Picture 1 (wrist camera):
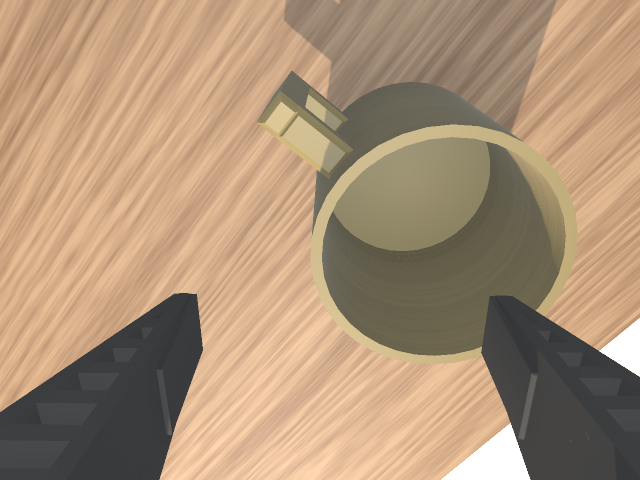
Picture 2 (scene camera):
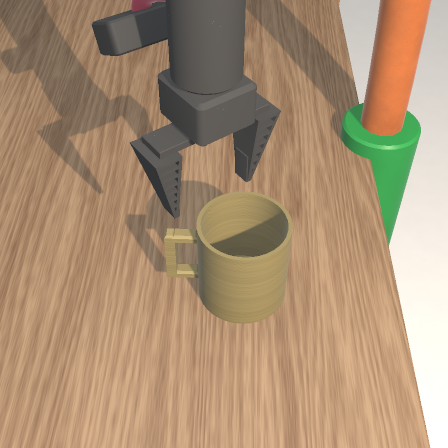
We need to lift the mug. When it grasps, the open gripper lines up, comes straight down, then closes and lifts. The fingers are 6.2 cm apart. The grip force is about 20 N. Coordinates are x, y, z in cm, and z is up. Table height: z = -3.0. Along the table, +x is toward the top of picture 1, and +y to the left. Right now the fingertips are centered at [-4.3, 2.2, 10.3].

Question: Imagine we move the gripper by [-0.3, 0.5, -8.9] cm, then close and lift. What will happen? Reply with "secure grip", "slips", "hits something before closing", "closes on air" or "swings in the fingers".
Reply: secure grip

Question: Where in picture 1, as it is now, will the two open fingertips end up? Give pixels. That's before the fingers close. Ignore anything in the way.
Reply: [242, 198] and [407, 198]

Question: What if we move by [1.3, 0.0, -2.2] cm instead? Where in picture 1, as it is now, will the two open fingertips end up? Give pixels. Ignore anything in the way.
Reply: [216, 228] and [468, 229]

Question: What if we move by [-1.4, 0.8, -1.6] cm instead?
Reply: [186, 336] and [428, 338]

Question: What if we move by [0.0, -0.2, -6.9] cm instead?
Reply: [250, 209] and [434, 210]

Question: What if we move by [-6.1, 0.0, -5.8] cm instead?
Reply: [251, 375] and [420, 377]
